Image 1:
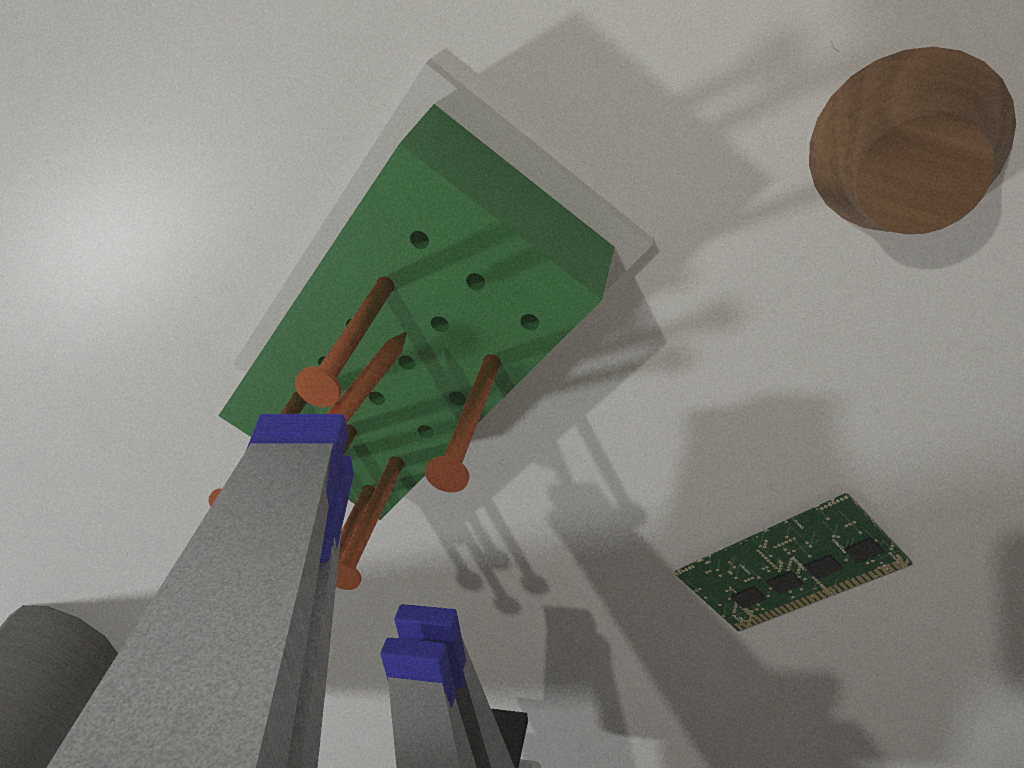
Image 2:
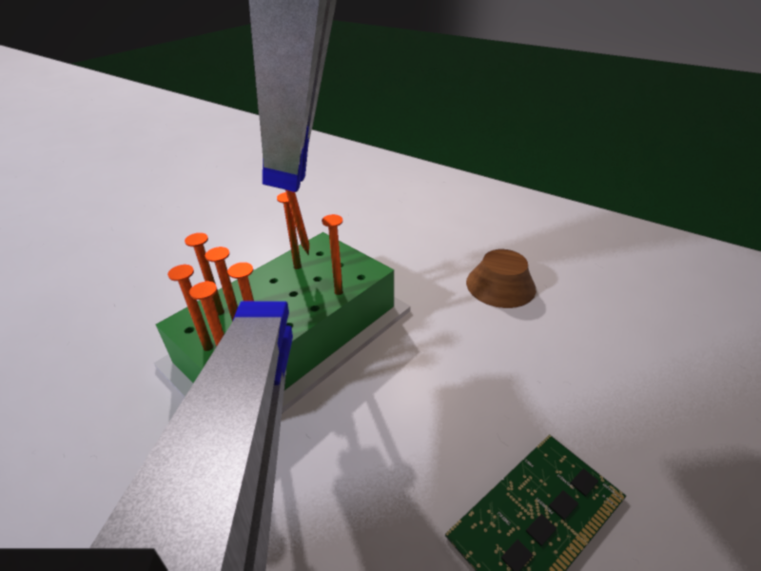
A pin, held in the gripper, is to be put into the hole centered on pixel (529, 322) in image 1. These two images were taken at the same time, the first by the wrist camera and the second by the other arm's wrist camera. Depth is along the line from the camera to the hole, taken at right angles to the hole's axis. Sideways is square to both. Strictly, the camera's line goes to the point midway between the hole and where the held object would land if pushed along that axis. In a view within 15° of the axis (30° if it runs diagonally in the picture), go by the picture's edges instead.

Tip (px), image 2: (308, 255)

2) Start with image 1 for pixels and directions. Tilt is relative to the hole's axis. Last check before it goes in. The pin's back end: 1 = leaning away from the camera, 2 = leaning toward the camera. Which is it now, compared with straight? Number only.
1

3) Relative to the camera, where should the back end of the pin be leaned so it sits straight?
Toward the camera
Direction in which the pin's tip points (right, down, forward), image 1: [0.32, -0.57, 0.75]
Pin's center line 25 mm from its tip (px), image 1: (354, 395)
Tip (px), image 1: (405, 332)

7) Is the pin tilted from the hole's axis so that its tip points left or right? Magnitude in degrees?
Right, 6°

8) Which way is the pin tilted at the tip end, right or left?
Right
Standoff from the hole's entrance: 0.0118 m
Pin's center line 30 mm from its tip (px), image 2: (293, 203)
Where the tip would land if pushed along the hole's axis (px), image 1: (420, 306)
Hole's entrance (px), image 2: (361, 277)
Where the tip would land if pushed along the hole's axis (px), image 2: (310, 273)
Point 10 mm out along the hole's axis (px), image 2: (360, 261)

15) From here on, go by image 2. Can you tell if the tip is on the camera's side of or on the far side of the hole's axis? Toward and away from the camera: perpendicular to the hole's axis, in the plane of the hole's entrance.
Far side
